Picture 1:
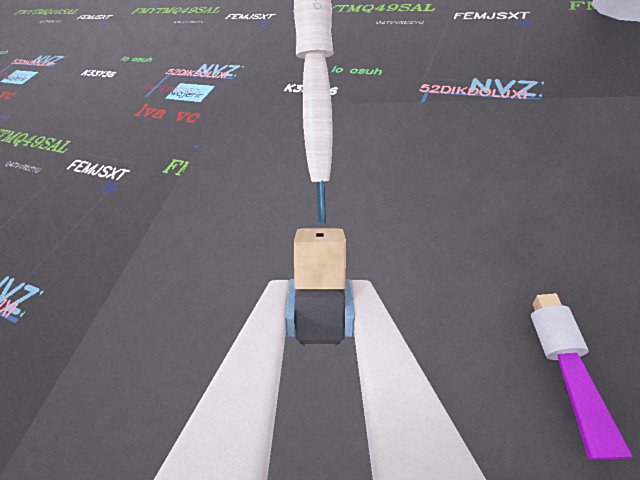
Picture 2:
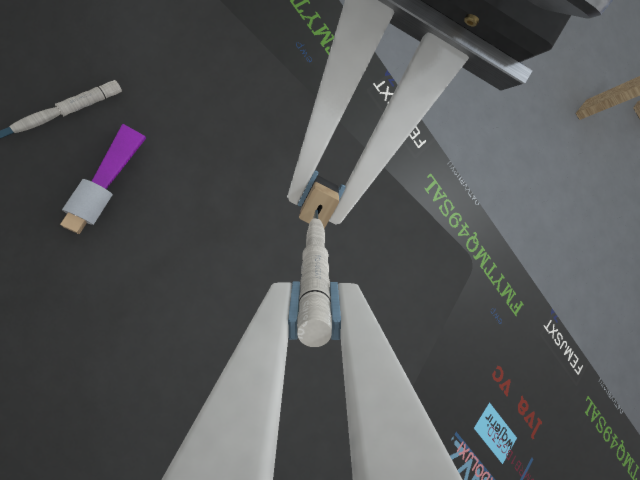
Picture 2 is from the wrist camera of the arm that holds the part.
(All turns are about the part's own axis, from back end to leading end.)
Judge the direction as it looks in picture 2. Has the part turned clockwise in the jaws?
Yes
